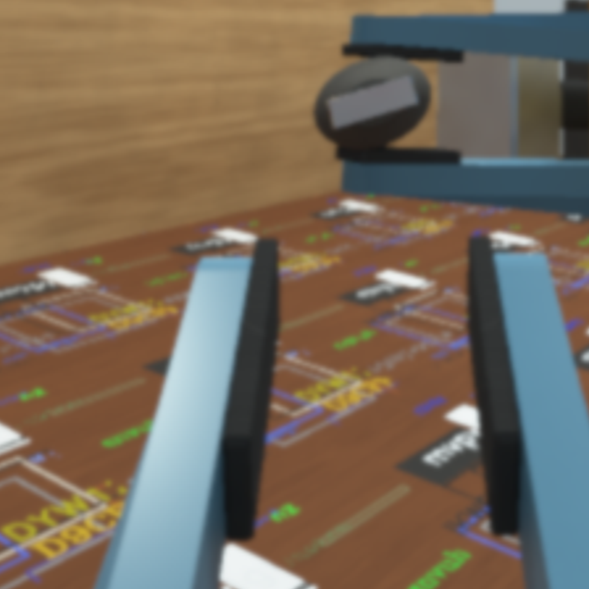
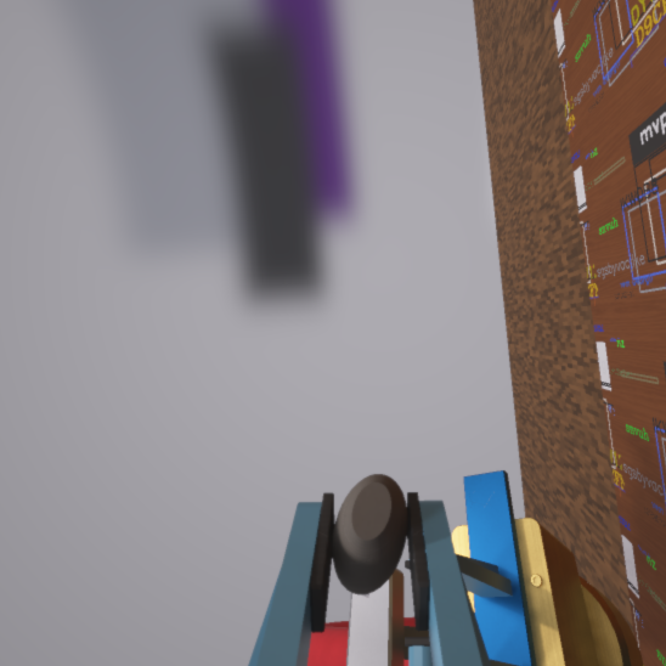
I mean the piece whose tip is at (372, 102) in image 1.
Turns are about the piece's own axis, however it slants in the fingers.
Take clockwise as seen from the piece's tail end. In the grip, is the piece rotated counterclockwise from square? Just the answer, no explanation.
no
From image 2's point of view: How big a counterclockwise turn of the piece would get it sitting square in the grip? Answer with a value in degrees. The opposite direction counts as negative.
18.7
